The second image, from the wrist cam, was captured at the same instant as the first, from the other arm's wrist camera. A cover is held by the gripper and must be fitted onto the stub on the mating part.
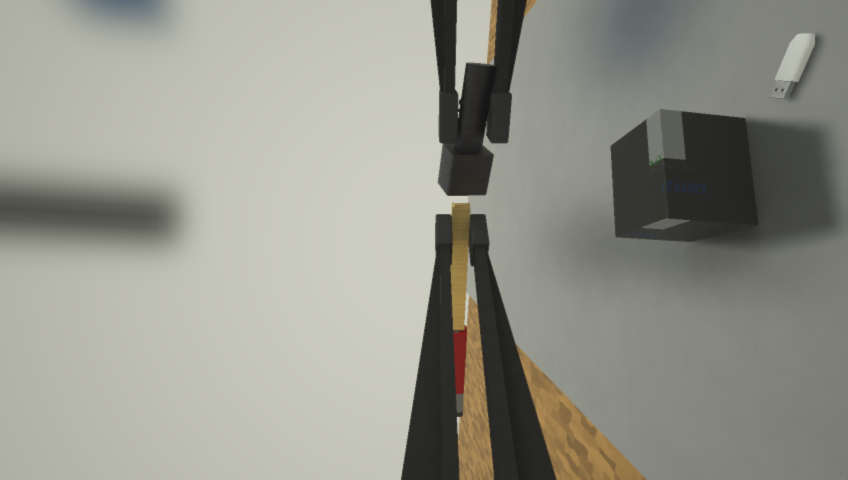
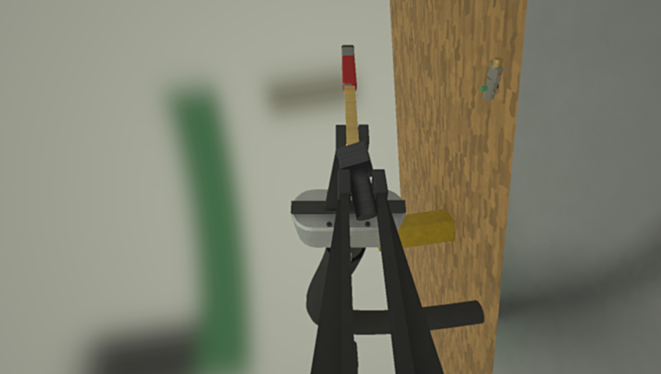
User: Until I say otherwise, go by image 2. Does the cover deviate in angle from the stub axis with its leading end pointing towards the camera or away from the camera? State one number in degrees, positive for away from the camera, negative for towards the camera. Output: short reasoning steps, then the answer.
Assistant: Leading end at (353, 152)
30 mm back along its center line: (362, 192)
If it were straight, that would be at (355, 192)
The difference has a component of 0.6 px away from the camera
At about 1.31 px/mm, that's 0.6 / 1.31 = 0.5 mm
Its rear end leans asin(0.5 / 30) = 1° that way, so its leading end points towards the camera
=> -1

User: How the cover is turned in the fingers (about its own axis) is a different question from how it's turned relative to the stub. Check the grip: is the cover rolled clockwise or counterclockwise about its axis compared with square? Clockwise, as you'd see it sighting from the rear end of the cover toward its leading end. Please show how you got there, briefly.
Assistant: Across its leading end, its midline runs from (339, 156) to (367, 147)
Square in the fingers, that would run from (339, 153) to (367, 150)
So it's rolled about 16° counterclockwise
=> counterclockwise

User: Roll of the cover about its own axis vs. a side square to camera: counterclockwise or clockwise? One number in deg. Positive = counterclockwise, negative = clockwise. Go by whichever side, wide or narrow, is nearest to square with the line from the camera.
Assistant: 6

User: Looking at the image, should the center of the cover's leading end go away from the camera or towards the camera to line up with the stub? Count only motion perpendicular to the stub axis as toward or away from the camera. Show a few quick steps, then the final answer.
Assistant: Image 2: leading end at (353, 152), stub at (352, 147)
Image 1: leading end at (461, 189), stub at (461, 203)
Let g be the gap along the axis, d the offset away from image 2's camera, and s the offset to the right in image 2
s ≈ 0.2 mm
In image 2 it looks 2.3 mm out along the axis: 0.66 g + 0.75 d = 2.3
In image 1 it looks 5.7 mm out along the axis: 0.91 g - 0.42 d + 0.06 s = 5.7
Solving: g = 5.5 mm, d = -1.7 mm
=> away

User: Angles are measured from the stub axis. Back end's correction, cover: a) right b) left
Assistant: b

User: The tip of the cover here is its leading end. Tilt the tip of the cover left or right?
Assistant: Right

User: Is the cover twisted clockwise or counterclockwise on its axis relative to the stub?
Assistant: counterclockwise

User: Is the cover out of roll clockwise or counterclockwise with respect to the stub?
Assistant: counterclockwise
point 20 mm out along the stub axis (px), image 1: (462, 153)
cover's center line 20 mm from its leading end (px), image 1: (469, 138)
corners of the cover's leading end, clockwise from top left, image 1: (436, 182), (474, 182), (487, 195), (446, 196)
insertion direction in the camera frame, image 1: [0.00, 0.86, 0.50]
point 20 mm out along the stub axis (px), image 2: (354, 172)
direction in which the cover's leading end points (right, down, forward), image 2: [-0.11, -0.75, 0.65]
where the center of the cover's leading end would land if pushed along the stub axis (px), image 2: (353, 145)
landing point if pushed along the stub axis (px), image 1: (461, 202)
